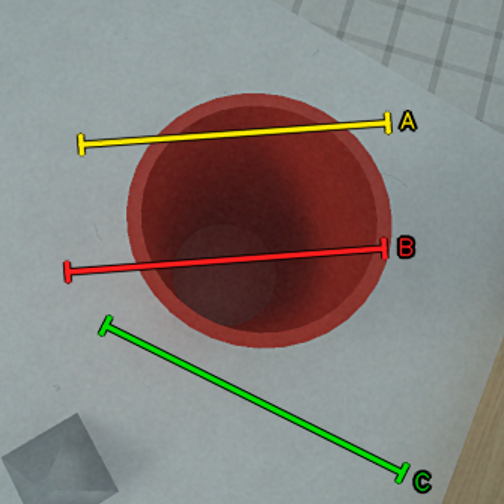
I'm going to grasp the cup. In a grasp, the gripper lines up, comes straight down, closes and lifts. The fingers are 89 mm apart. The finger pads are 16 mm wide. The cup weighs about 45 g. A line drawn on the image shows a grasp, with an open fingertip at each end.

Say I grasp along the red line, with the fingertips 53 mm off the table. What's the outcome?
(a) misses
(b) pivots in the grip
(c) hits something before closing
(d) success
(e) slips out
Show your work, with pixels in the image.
Open fingertips: (67, 272) and (384, 248)
Way in: clear.
The fingers overlap it by 28 mm from their tips.
Width at the pads: 62 mm
Once gripped, the pads press on it head-on.
Weight: about 45 g
Center of mass: (236, 252), 6 mm horizontally from the middle of where it's gripped
The pads can hold that.
Answer: d
